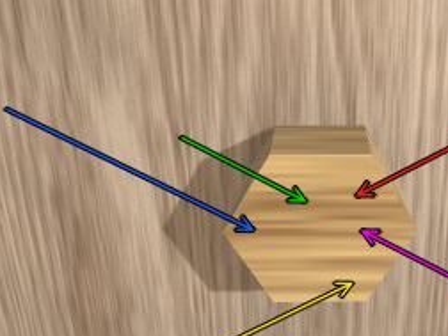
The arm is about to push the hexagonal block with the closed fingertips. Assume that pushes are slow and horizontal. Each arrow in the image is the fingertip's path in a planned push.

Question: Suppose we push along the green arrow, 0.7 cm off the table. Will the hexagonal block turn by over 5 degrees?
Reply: No
